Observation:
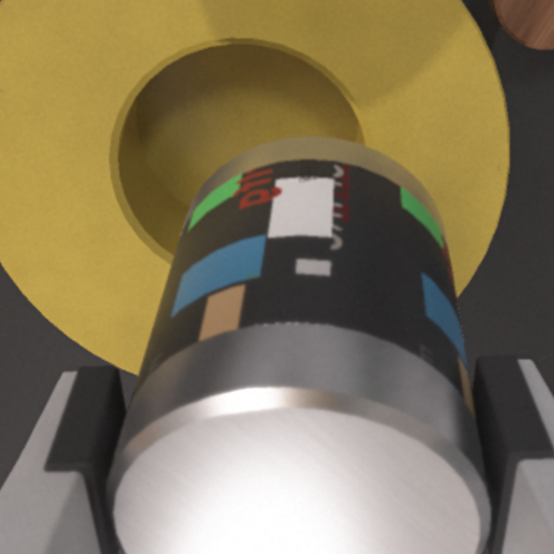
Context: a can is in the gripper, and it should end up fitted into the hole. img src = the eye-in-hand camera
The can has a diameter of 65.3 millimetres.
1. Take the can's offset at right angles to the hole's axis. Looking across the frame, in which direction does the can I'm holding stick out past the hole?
To the right.
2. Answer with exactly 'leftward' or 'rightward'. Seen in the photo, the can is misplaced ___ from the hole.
rightward
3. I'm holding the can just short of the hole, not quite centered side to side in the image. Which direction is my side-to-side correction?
Leftward.
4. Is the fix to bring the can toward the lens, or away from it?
Toward the lens, 8 mm.
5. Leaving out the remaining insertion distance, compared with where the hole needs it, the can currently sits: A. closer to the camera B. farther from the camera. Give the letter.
B
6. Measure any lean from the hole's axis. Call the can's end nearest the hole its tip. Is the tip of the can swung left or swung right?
It's swung right.
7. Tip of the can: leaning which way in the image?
Right
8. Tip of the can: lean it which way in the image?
Left
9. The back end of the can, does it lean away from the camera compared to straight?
Yes
